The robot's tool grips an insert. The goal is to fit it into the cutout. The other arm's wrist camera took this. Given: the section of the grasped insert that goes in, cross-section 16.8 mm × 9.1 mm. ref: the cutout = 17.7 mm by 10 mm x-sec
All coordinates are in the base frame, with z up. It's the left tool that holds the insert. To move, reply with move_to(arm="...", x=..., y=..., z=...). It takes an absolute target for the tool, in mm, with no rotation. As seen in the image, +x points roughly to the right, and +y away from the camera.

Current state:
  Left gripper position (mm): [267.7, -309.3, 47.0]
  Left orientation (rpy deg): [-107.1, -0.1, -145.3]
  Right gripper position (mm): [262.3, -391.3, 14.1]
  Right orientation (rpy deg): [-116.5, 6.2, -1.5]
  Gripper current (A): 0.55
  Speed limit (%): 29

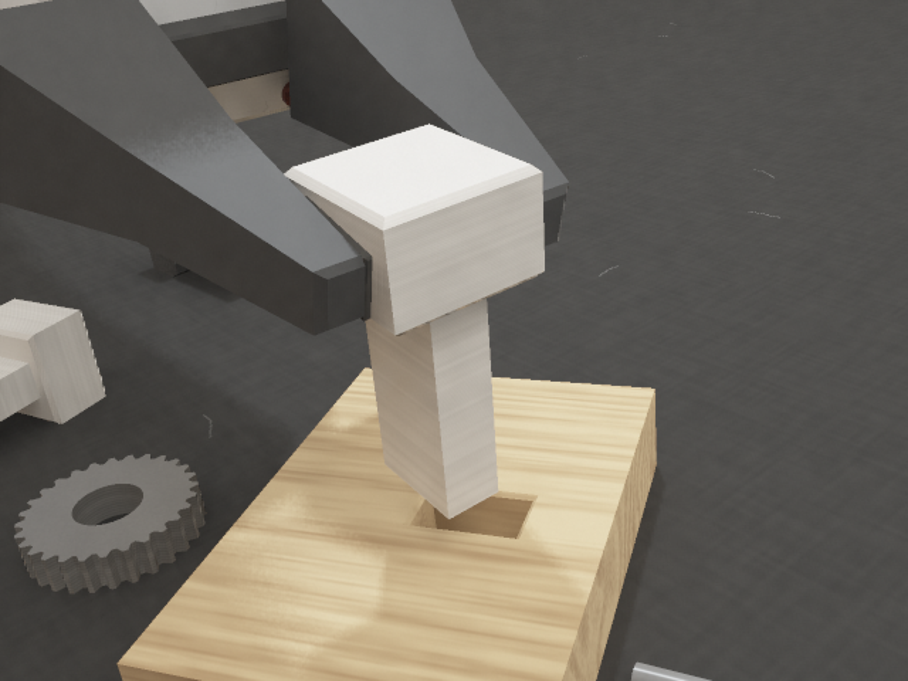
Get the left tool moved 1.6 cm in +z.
move_to(arm="left", x=267.7, y=-309.3, z=63.0)
